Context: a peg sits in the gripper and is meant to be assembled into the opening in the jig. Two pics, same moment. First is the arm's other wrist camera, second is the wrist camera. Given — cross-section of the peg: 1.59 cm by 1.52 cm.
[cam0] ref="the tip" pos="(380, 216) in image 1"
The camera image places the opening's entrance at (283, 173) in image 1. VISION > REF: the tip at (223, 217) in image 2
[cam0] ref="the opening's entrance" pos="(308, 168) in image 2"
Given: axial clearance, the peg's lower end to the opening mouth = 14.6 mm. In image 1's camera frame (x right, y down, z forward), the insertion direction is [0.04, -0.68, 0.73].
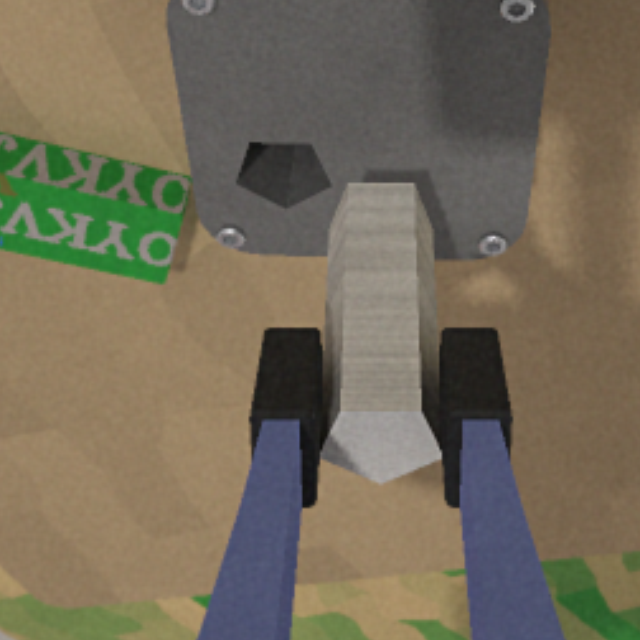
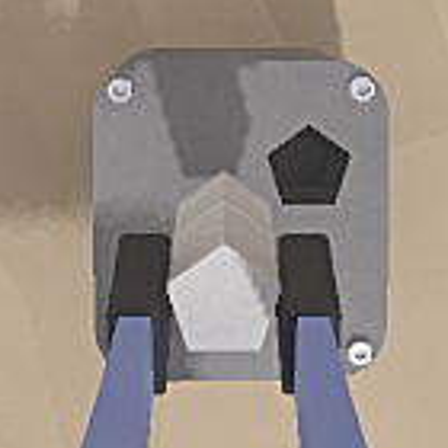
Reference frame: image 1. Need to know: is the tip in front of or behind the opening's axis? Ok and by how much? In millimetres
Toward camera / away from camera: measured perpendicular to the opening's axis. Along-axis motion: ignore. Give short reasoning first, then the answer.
Tip at (380, 216), opening at (283, 173)
Gap along the axis ≈ 14.6 mm
Pushed straight in, it lands at (384, 150)
Its miss has a component of 33.3 px toward the viewer
Scale that way ≈ 4.32 px/mm
Offset = 33.3 / 4.32 = 7.7 mm
=> 7.7 mm in front

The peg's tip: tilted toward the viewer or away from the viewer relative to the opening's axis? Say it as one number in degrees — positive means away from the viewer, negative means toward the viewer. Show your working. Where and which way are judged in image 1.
If it were straight, the peg would be seen about 47° from end-on
It's seen about 43° from end-on
Its rear end leans 47 - 43 = 4° toward the viewer, so its tip points away from the viewer
=> 4

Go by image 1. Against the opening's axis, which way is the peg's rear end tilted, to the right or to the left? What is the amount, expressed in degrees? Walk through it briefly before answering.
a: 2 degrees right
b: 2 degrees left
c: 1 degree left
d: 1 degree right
Tip at (380, 216)
30 mm back along its center line: (380, 371)
If it were straight, that would be at (372, 380)
The difference has a component of 7.0 px to the right
At about 7.49 px/mm, that's 7.0 / 7.49 = 0.9 mm
Its rear end leans asin(0.9 / 30) = 2° that way, so its tip points to the left
=> a
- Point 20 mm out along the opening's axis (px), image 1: (269, 265)
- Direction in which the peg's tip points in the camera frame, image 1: [0.00, -0.63, 0.77]
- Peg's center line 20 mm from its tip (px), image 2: (223, 252)
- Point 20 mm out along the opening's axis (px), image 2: (322, 188)
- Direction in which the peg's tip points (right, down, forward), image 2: [0.00, -0.13, 0.99]
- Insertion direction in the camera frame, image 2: [-0.04, -0.07, 1.00]
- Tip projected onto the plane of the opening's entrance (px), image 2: (221, 200)

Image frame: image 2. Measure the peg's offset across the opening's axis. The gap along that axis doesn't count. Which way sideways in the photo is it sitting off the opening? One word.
left

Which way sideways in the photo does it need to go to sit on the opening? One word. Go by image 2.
right
